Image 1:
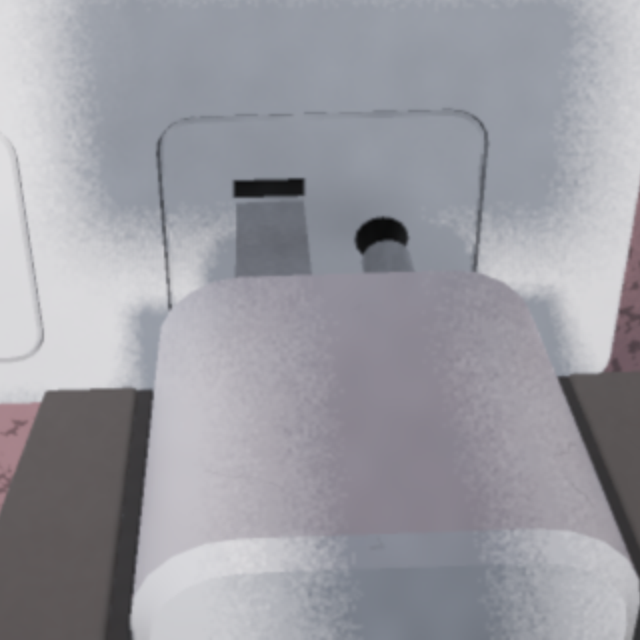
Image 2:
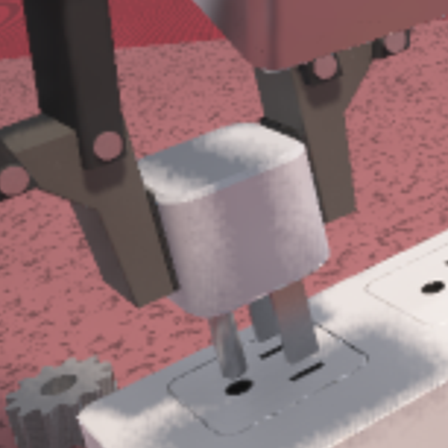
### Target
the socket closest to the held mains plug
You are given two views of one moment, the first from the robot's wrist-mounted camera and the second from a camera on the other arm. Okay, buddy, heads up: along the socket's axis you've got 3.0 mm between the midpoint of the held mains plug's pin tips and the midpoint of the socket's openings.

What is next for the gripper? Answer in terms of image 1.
It's lined up and straight, so slide it straight in.
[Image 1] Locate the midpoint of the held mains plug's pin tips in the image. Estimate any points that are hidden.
[324, 259]
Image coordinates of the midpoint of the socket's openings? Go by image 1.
[322, 240]
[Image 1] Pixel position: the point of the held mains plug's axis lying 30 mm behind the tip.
[360, 537]
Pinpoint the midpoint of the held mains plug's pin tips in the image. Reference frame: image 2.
[263, 359]
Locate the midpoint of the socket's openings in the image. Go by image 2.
[267, 372]
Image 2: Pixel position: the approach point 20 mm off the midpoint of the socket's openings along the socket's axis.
[242, 278]
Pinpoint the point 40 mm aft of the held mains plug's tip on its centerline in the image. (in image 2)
[213, 164]
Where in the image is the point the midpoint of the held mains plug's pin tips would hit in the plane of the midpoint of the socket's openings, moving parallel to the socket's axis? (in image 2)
[267, 372]
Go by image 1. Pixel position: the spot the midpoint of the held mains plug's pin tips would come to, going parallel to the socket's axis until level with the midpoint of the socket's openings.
[321, 240]
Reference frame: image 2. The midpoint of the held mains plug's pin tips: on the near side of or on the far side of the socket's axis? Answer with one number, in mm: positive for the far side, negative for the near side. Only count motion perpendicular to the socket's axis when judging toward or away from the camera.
0.0
